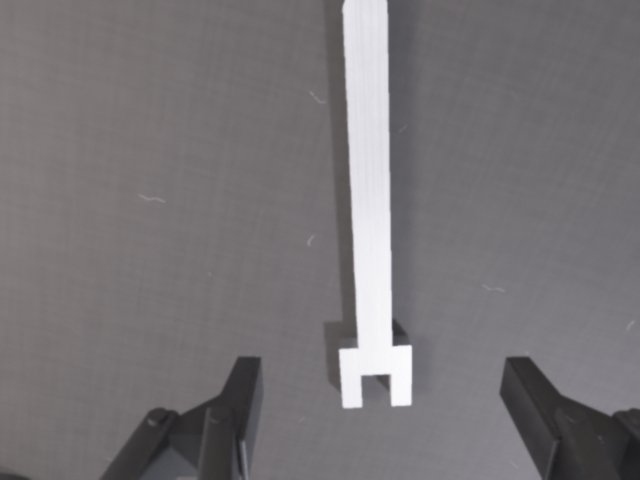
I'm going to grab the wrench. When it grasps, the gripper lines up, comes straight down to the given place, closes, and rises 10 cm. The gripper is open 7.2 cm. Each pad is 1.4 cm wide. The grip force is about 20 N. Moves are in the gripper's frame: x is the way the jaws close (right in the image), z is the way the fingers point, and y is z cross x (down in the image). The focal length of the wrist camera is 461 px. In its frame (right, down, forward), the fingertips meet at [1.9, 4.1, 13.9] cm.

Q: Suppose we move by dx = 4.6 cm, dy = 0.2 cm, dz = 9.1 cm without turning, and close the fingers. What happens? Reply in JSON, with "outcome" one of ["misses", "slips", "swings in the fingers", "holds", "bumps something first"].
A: {"outcome": "bumps something first"}

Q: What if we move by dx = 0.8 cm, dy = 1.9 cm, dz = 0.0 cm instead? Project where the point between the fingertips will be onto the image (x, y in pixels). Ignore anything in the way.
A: [404, 424]

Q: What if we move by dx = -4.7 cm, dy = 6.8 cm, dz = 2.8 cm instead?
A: [253, 462]

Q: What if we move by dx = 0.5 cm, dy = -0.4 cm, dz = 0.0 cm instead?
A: [399, 365]
